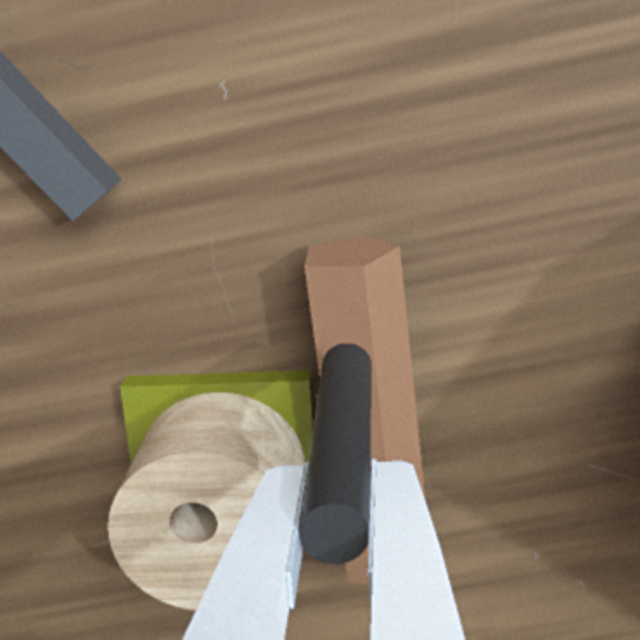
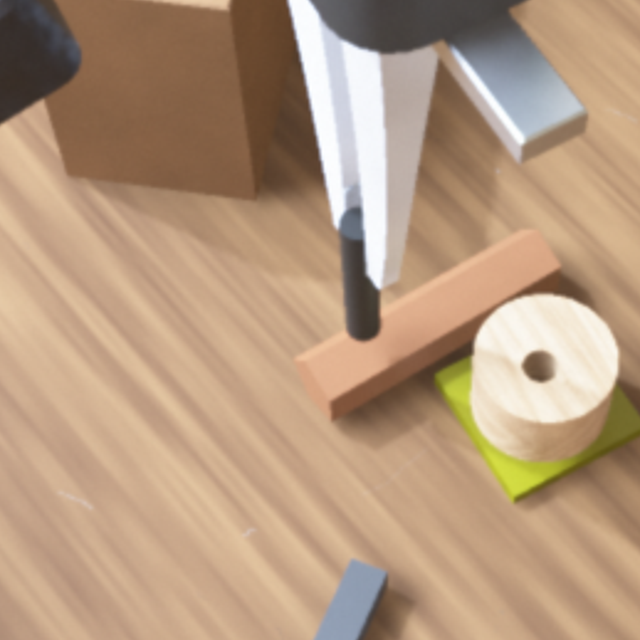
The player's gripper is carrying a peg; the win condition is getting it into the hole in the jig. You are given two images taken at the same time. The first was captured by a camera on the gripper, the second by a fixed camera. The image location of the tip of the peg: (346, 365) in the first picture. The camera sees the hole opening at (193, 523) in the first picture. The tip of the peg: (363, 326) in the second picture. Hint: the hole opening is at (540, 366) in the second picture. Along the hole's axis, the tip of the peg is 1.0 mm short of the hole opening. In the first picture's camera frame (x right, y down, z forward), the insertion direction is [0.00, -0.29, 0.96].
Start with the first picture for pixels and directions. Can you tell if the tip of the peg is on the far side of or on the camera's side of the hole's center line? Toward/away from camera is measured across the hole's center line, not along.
Camera's side
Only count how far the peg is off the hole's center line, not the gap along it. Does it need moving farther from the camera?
Yes.
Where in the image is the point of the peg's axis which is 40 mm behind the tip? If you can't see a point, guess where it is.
(336, 513)
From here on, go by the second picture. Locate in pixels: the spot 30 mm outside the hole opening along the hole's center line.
(549, 300)
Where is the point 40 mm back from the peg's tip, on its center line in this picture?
(358, 233)
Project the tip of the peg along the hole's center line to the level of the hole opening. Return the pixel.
(363, 328)
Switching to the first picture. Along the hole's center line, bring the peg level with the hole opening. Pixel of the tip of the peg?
(347, 362)
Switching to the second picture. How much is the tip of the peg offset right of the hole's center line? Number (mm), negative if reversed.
-41.6
